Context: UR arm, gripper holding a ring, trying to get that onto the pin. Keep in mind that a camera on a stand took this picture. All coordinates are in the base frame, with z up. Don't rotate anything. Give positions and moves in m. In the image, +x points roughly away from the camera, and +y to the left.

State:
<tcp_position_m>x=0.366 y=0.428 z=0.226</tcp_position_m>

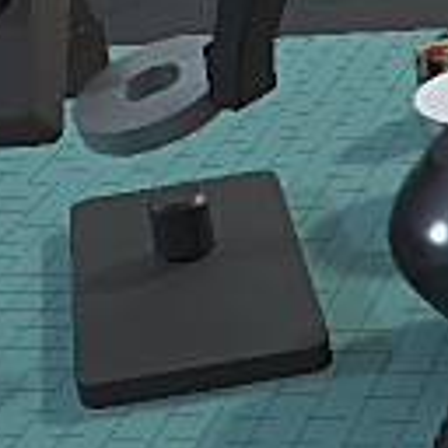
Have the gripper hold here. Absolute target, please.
x=0.366 y=0.428 z=0.226
